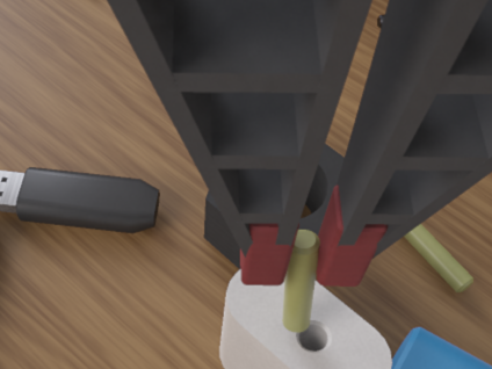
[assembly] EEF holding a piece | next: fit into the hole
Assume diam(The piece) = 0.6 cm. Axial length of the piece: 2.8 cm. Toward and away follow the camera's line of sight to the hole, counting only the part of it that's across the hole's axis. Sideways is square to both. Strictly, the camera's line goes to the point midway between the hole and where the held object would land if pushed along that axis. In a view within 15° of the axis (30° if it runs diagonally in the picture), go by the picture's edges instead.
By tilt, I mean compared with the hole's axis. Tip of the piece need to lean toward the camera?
No
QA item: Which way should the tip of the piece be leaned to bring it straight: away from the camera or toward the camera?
The tip should be leaned 6° away from the camera.
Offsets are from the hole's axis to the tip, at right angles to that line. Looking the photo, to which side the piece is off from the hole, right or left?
Left
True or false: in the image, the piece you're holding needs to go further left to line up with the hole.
False
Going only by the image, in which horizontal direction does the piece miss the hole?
Leftward
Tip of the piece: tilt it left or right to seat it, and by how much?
Left by 8°
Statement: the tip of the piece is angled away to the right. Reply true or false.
true
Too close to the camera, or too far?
Too far.
